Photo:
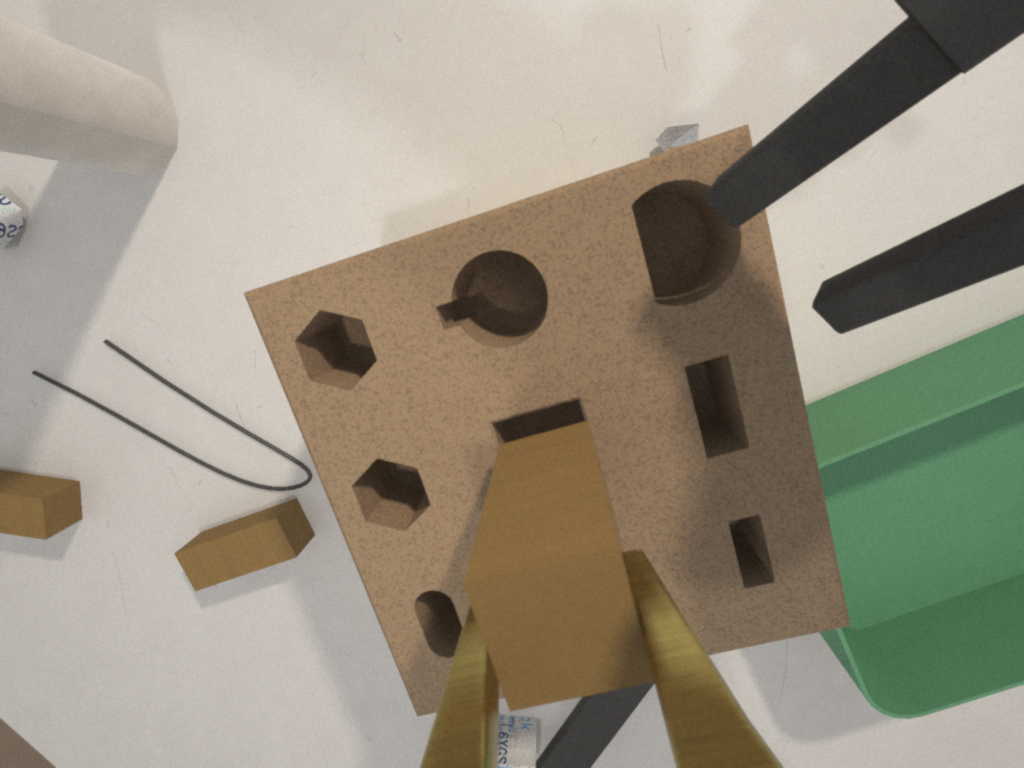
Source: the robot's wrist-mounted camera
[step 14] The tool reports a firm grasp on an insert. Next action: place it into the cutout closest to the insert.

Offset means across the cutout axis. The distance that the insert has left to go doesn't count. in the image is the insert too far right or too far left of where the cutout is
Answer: too far right

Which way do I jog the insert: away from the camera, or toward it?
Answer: toward
